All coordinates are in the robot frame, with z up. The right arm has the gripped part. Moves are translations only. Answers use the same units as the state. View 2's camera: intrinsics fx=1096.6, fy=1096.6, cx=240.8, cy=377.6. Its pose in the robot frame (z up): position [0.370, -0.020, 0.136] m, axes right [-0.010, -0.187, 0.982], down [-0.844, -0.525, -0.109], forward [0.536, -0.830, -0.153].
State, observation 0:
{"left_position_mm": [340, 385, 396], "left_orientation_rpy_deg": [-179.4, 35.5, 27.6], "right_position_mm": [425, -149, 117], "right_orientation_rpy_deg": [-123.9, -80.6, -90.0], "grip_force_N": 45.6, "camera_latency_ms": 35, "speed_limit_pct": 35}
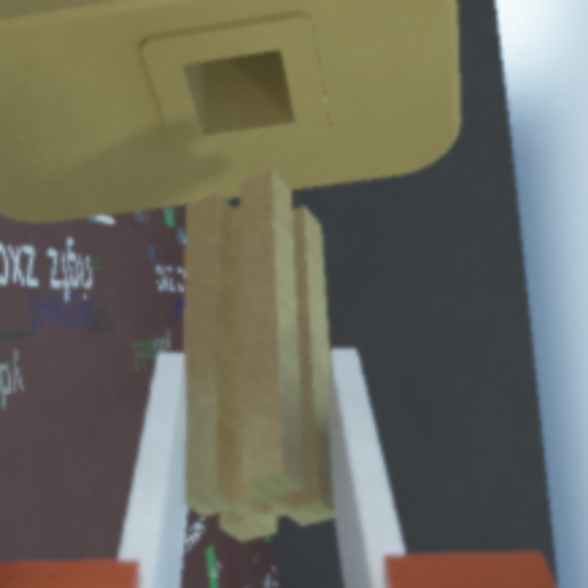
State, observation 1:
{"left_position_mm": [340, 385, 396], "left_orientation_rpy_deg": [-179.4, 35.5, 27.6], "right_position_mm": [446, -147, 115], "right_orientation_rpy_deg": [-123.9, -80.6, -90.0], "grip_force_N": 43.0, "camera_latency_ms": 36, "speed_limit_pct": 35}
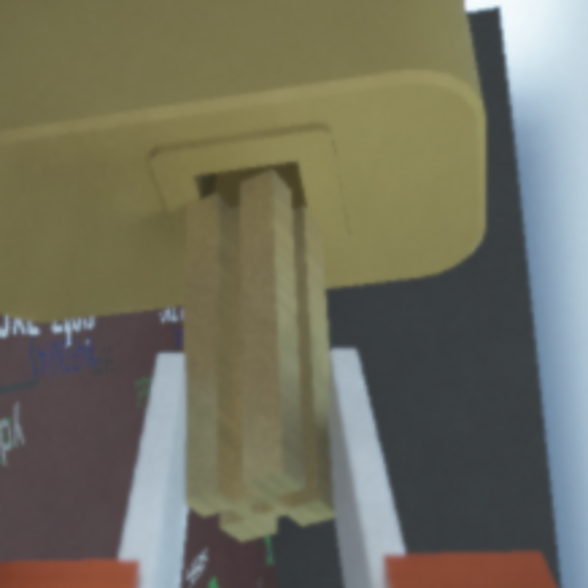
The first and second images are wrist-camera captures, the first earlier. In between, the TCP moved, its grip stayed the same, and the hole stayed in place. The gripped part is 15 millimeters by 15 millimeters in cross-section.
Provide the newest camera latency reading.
36 ms

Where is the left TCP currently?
[340, 385, 396]

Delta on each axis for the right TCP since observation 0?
[21, 2, -2]
